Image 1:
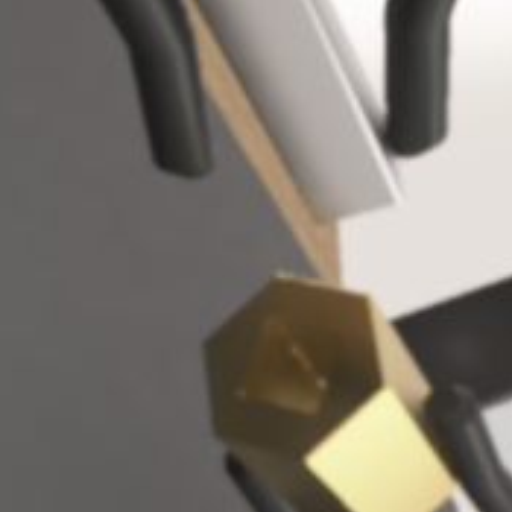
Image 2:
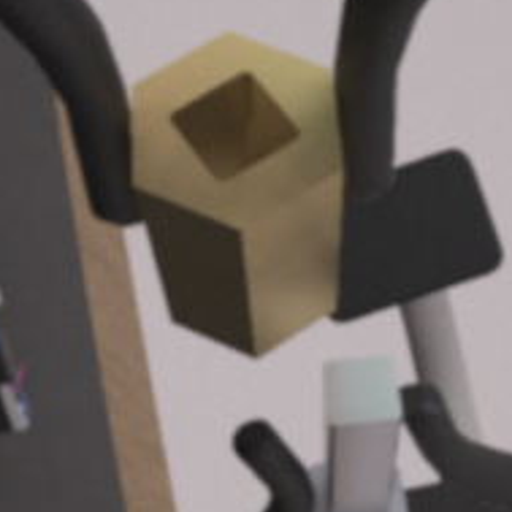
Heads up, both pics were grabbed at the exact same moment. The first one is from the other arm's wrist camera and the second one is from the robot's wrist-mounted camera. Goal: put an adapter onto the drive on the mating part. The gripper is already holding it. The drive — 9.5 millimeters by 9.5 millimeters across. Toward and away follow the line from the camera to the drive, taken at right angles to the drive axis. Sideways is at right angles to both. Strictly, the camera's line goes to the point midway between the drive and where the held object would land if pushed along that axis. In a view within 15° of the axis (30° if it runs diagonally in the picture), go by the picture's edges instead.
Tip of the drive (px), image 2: (361, 389)
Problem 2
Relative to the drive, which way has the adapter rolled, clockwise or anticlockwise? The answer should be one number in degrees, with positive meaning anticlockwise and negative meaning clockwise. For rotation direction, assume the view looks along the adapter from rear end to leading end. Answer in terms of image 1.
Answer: 28
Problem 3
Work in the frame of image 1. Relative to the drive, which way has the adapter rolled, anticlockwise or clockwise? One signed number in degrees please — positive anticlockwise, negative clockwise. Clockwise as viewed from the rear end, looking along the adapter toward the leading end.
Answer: 28
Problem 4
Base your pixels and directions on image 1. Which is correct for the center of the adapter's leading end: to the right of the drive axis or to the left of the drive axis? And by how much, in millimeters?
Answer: Left, 16 mm
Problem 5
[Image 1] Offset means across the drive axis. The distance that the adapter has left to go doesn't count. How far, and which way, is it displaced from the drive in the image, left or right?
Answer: 16 mm left
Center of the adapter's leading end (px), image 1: (291, 363)
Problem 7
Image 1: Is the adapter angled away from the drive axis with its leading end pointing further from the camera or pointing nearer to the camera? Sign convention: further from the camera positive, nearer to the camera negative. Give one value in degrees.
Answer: -7
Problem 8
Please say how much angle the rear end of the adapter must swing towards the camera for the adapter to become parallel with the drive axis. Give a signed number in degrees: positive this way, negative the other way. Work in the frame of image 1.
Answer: 7
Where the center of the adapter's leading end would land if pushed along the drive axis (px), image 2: (256, 330)
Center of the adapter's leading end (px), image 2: (250, 273)
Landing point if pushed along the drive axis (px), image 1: (243, 291)
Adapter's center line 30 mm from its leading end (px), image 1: (365, 453)
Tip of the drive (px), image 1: (355, 179)
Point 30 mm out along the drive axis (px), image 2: (368, 269)
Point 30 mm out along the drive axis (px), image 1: (427, 328)
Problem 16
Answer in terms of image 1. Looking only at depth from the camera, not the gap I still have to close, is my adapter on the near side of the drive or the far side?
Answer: It's on the near side.
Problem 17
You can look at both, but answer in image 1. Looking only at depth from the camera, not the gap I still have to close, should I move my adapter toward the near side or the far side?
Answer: Toward the far side.
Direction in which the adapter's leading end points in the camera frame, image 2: [0.02, 0.32, 0.95]
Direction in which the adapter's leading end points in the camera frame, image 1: [-0.29, -0.36, -0.89]
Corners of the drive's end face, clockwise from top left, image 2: (321, 361), (392, 354), (402, 418), (330, 426)
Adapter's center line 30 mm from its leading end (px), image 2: (237, 151)
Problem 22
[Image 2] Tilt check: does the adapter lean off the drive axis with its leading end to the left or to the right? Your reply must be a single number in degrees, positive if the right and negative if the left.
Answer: -1
